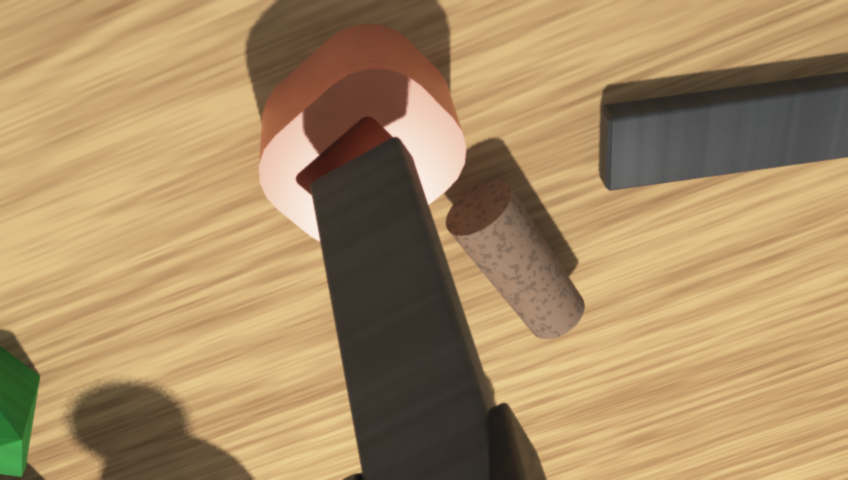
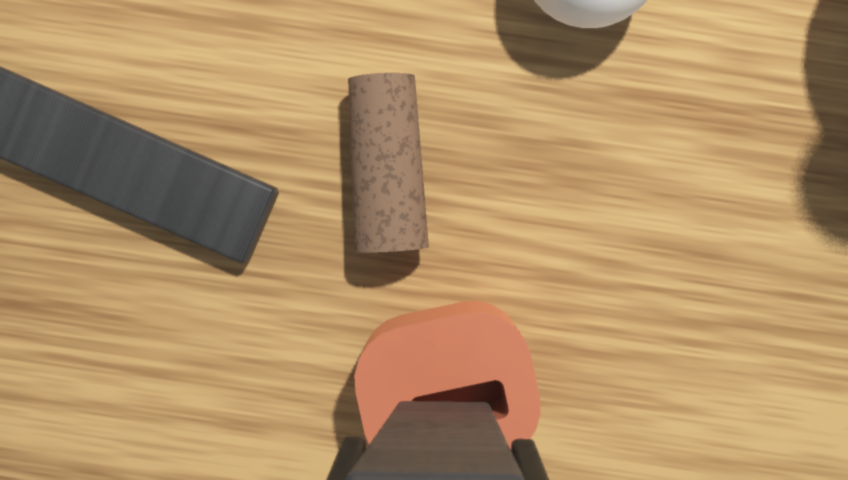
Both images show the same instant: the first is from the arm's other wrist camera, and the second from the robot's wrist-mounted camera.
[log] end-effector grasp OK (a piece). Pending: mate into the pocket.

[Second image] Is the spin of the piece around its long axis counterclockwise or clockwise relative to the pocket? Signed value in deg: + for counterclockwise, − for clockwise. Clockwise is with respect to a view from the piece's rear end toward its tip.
-12.7
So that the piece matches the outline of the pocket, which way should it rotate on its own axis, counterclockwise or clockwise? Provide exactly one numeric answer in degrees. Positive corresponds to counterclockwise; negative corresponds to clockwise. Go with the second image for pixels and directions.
12.7
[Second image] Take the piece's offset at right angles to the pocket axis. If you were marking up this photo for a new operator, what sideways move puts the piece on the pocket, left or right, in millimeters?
Right, 3.4 mm
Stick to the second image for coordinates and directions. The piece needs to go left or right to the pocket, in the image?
Right
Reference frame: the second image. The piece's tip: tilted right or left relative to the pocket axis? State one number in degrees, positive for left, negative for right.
-1.4
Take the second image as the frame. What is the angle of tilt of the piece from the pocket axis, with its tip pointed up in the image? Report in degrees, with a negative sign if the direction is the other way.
-8.0
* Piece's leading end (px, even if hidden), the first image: (361, 169)
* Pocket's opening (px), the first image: (344, 160)
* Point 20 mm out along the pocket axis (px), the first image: (349, 219)
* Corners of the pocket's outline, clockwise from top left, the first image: (291, 178), (367, 112), (397, 141), (322, 204)
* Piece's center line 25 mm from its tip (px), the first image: (385, 264)
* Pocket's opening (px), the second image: (459, 407)
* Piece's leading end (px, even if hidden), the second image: (443, 419)
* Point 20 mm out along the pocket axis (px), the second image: (463, 432)
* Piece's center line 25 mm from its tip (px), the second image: (442, 434)
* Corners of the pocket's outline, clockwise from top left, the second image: (408, 398), (502, 378), (510, 416), (417, 436)
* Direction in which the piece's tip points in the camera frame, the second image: [0.03, 0.09, 1.00]
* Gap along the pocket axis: 7.5 mm
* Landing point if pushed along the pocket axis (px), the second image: (442, 410)
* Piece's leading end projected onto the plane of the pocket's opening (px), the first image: (358, 149)
